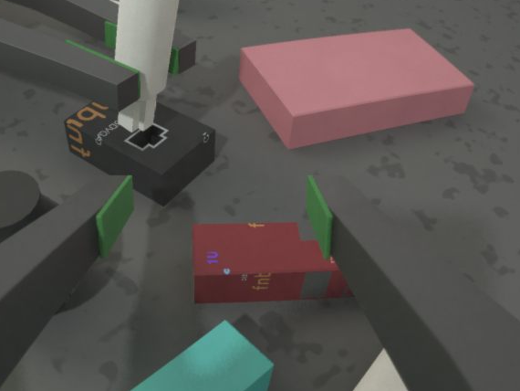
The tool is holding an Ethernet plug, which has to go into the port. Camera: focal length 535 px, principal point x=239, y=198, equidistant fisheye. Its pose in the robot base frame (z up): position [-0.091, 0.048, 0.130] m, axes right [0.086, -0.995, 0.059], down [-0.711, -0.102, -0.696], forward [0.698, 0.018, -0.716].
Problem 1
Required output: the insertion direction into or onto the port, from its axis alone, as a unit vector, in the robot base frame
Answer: [0.00, 0.00, -1.00]
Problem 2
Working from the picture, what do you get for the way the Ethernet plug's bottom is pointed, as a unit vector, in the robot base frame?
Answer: [0.05, 0.15, -0.99]
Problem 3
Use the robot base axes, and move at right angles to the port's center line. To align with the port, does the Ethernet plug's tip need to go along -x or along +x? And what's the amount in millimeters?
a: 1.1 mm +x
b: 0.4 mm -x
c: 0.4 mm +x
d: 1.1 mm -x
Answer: d
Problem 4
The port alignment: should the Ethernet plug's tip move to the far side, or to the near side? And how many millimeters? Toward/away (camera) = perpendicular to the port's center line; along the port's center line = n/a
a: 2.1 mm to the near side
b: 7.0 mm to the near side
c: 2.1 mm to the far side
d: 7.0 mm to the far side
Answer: a
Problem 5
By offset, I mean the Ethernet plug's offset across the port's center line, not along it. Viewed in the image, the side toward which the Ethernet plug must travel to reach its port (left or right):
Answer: Right
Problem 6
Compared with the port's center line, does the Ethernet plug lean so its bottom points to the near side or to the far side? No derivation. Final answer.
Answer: Far side
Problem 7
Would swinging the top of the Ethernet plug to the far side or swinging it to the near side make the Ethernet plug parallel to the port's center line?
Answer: Far side
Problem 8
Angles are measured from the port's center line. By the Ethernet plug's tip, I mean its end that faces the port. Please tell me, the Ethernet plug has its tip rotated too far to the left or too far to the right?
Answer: Too far to the left.
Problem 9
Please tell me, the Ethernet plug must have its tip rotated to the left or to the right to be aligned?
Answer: To the right.
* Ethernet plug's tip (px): x=136, y=120
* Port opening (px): x=146, y=135
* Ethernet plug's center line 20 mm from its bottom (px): x=140, y=74
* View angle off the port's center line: 51 degrees
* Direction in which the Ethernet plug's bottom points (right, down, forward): [-0.20, 0.64, 0.74]
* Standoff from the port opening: 5.5 mm
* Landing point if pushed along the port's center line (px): x=137, y=132
